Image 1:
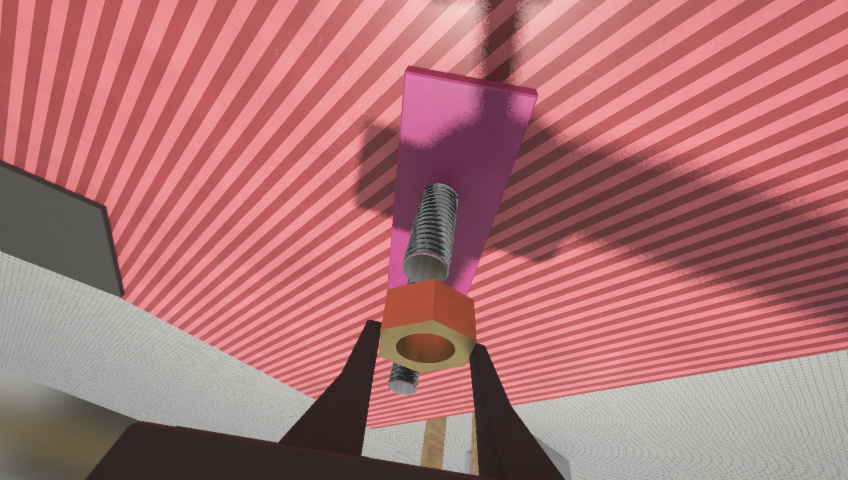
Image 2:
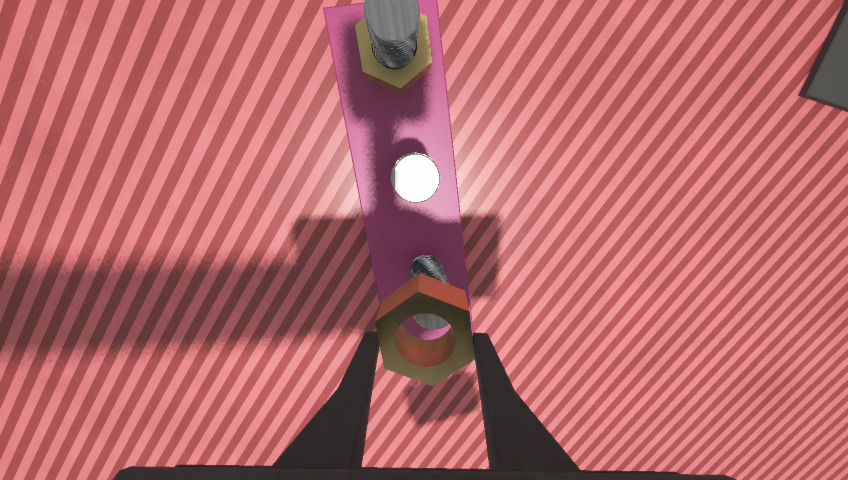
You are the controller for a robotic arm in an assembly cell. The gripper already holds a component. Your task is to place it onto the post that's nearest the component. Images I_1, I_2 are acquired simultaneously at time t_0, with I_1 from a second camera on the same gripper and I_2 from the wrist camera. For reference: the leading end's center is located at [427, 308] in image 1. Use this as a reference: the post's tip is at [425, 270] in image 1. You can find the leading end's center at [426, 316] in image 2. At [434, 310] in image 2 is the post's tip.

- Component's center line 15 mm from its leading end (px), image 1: [425, 343]
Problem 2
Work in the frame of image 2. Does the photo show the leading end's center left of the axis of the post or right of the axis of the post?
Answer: Left
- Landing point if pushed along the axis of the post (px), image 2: [424, 301]
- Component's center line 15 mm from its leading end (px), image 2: [425, 337]
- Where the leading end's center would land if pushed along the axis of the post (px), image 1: [432, 281]
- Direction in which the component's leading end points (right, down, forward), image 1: [0.06, -0.68, 0.73]
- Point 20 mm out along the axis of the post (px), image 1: [416, 311]
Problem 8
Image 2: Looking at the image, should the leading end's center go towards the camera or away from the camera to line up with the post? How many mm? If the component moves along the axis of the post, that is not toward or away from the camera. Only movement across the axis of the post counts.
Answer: Away, 6 mm
